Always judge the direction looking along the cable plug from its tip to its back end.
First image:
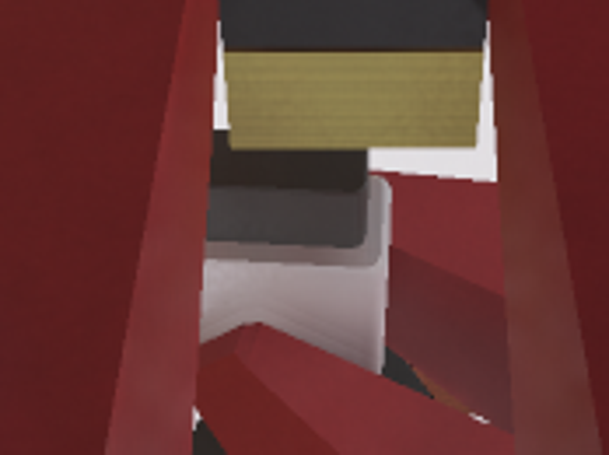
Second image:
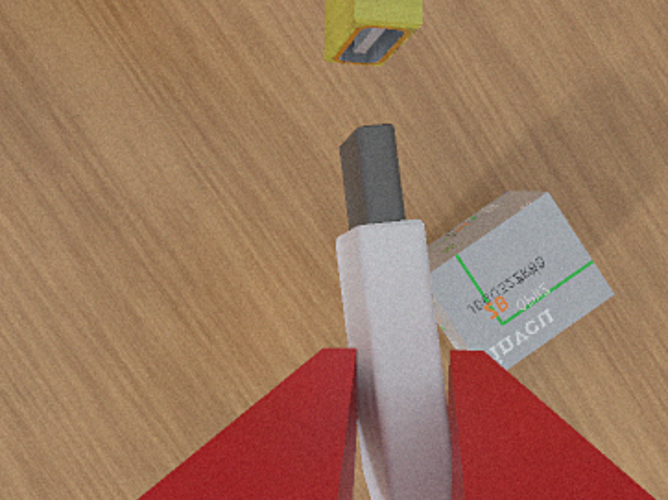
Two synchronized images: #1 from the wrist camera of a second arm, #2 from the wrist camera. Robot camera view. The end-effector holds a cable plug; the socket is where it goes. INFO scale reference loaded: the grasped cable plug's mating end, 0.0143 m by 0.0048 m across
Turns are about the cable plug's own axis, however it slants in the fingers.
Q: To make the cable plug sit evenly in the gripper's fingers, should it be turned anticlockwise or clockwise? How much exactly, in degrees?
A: 13 deg clockwise

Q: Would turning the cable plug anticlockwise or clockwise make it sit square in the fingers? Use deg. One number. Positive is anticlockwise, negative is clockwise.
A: -13
